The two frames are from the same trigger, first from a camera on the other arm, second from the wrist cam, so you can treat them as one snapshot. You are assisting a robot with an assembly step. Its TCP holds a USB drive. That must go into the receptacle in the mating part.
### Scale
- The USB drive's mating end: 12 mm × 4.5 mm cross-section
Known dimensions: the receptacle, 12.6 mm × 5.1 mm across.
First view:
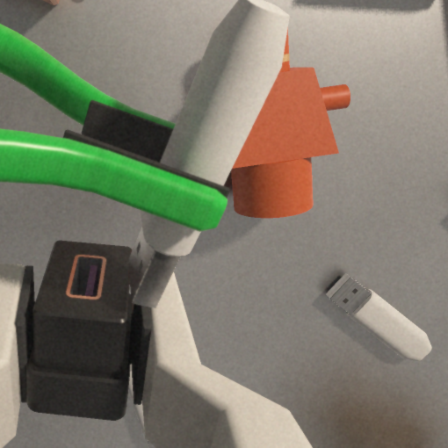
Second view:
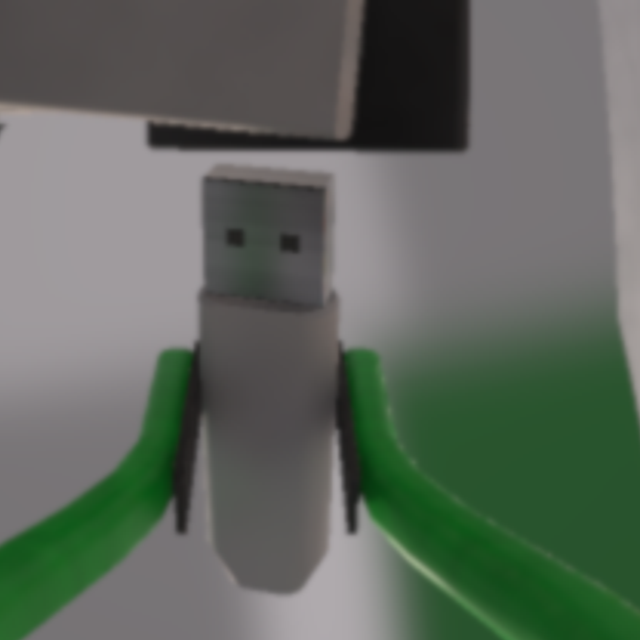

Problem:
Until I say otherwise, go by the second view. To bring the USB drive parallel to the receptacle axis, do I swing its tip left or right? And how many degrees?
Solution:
0 degrees
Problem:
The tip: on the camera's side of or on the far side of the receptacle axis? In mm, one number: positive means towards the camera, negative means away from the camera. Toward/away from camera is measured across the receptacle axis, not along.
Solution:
-10.8
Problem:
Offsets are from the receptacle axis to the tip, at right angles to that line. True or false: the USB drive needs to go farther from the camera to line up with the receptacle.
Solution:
False
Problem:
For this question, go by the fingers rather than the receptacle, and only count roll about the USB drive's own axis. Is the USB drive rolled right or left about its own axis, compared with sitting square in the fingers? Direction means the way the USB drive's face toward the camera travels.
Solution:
Left
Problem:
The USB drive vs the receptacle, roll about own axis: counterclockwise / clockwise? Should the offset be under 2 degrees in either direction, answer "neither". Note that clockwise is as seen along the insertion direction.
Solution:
Counterclockwise
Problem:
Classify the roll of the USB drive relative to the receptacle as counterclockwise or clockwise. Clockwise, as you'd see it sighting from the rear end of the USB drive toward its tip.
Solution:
Counterclockwise
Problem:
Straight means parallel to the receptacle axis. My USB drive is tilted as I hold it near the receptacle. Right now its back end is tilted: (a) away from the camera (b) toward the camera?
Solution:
a
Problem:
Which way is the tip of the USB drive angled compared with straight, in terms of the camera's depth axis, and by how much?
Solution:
Toward the camera, 14°
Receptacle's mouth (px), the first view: x=87, y=275
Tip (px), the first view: x=141, y=283
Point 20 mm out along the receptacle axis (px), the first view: x=91, y=182
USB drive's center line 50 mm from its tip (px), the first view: x=265, y=5
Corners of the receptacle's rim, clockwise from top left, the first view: x=78, y=256, x=103, y=258, x=96, y=297, x=69, y=294
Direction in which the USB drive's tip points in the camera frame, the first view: [-0.29, 0.80, 0.52]
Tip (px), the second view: x=268, y=174
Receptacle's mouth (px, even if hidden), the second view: x=314, y=146
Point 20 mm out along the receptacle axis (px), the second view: x=312, y=384
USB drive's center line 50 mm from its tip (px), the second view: x=268, y=576
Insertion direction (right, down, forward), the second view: [0.00, -0.99, -0.12]
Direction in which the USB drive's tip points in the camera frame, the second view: [0.00, -0.93, -0.36]
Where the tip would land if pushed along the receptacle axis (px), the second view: x=268, y=140
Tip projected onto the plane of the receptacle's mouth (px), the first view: x=139, y=297
